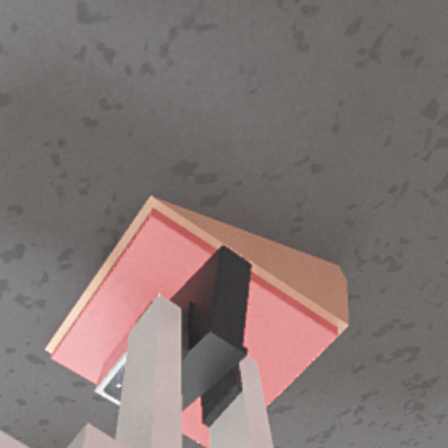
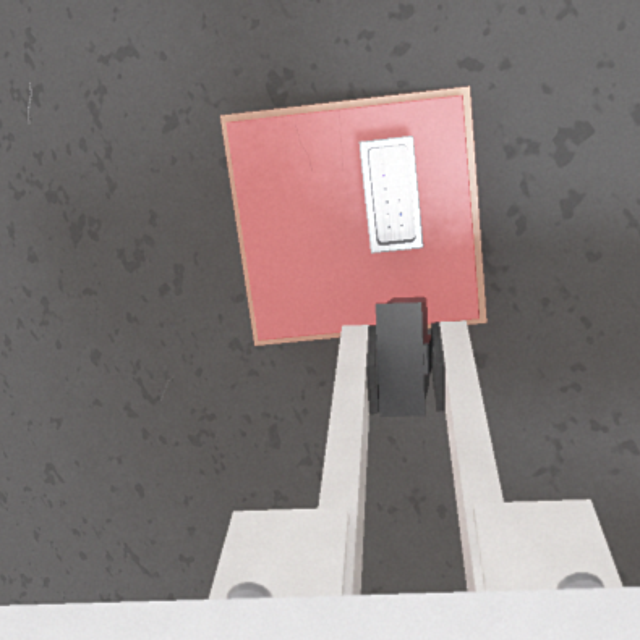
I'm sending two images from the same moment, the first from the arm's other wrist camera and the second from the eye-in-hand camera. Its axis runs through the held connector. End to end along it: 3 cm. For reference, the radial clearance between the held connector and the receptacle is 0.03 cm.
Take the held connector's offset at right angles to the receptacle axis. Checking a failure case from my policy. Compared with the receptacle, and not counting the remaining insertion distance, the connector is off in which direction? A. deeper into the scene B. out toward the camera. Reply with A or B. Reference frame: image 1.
B

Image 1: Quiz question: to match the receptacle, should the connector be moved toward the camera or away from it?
Away from it

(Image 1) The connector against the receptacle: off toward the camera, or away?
toward the camera

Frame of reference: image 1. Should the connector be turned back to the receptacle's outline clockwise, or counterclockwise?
counterclockwise

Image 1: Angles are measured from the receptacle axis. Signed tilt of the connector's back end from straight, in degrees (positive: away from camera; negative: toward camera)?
+6°

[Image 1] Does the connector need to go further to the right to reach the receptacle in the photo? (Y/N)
N

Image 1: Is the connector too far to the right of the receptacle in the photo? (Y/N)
Y

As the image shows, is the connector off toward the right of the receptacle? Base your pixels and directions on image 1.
Yes
